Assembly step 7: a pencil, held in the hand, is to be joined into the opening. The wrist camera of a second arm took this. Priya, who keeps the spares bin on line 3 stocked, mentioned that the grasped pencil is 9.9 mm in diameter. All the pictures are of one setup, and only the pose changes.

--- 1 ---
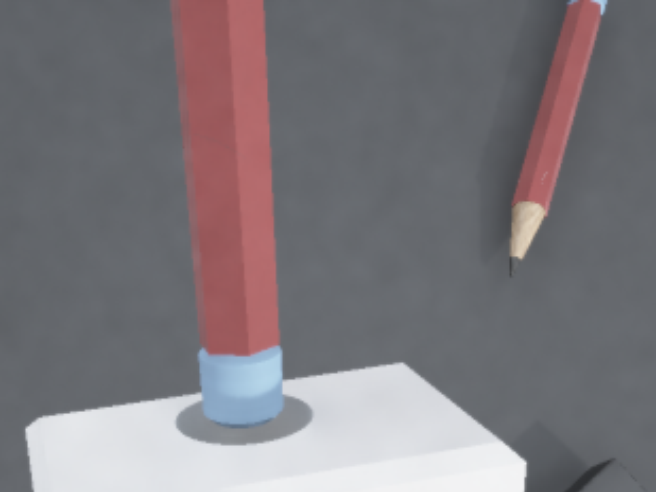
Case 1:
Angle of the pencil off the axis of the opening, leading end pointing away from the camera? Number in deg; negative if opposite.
0
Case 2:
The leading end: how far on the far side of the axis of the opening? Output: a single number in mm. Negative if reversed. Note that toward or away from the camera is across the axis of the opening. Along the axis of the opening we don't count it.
0.0
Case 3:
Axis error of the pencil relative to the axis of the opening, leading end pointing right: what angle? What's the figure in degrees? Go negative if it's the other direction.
0
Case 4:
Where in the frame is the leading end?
(243, 415)

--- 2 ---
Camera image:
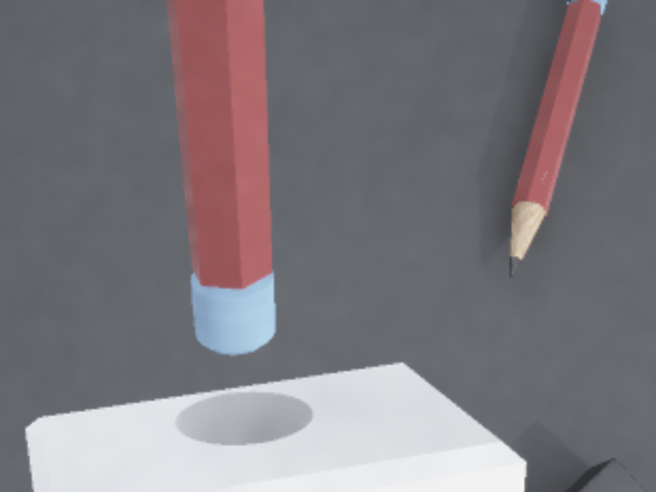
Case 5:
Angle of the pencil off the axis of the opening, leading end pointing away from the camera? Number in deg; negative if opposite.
15
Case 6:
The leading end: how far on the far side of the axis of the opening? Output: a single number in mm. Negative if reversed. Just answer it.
5.2
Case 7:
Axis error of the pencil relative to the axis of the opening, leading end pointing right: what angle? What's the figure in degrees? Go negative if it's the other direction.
0
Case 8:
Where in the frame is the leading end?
(235, 337)

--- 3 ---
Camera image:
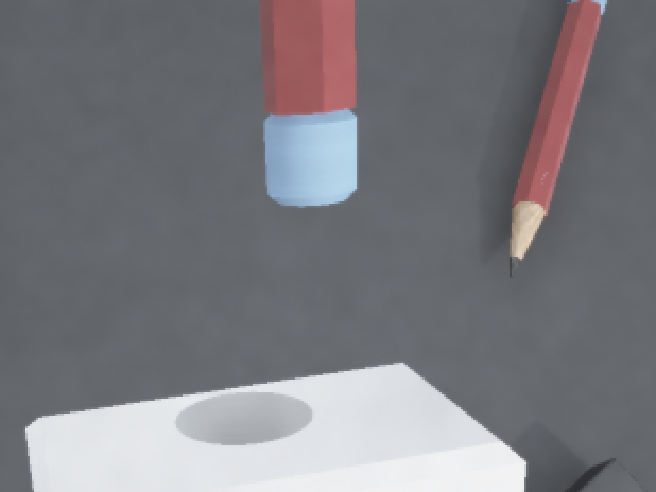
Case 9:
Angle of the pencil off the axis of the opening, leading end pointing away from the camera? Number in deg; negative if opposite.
0
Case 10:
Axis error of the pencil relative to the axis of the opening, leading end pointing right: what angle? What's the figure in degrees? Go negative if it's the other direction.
0
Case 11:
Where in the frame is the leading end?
(312, 199)
